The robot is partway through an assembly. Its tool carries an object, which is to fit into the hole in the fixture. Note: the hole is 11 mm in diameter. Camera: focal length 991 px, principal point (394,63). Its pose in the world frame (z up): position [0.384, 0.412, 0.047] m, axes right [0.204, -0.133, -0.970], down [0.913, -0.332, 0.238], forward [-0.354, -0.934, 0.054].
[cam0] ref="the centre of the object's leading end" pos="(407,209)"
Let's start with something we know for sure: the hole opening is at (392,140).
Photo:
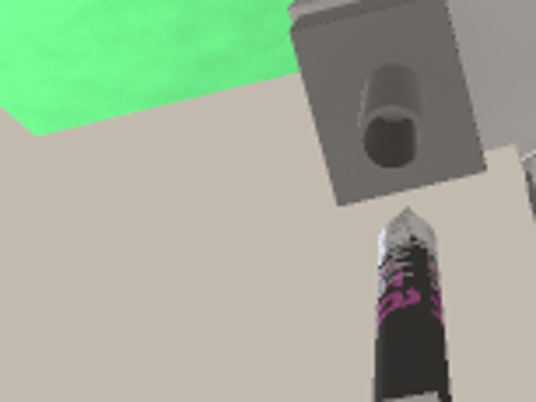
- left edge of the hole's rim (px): (363,140)
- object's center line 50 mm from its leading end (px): (410,352)
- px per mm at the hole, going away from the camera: 5.1
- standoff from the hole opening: 18 mm
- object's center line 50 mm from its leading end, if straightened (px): (409,347)
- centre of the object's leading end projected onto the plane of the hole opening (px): (406,176)
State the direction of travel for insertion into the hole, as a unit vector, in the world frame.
[-0.53, -0.85, 0.00]
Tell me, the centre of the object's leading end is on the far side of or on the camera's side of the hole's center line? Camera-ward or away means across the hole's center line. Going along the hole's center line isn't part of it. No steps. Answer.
far side
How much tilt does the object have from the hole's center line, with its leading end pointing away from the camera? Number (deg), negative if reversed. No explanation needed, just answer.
-1
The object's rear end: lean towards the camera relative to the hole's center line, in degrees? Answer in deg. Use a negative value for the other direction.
-1
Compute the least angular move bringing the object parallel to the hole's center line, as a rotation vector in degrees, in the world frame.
[0, 0, 1]
